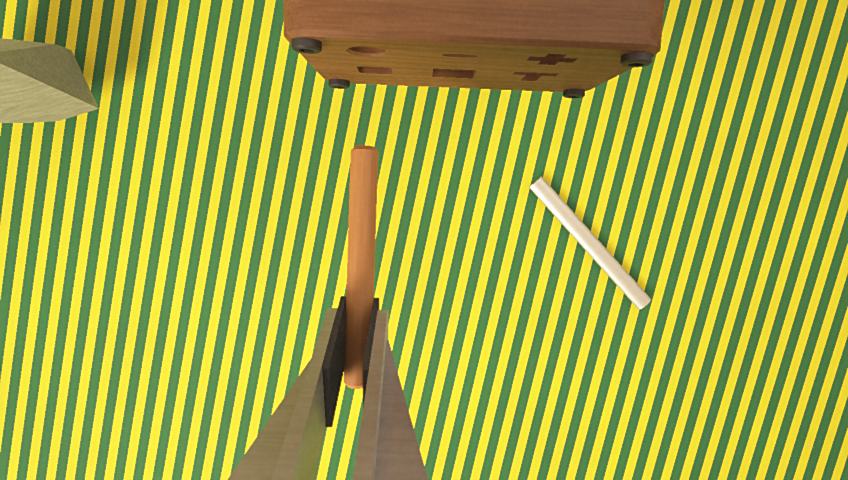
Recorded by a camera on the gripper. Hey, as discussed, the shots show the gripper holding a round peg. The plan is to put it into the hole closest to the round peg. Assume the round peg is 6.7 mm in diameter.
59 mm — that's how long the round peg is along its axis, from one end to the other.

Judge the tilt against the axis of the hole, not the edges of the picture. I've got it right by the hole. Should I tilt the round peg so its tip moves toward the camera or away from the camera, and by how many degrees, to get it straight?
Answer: Tip toward the camera, 4°
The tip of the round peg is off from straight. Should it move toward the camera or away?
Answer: toward
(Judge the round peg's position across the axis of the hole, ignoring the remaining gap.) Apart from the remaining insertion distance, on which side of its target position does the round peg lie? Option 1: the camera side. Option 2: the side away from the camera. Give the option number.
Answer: 2
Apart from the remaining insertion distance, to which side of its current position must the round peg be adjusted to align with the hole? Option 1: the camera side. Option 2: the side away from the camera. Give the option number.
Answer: 1
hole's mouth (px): (367, 51)
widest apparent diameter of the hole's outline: 37 px
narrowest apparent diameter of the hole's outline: 8 px
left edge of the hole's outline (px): (348, 50)
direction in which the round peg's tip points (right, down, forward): [0.04, -1.00, -0.04]
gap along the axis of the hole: 22.0 mm
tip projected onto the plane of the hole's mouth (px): (367, 53)
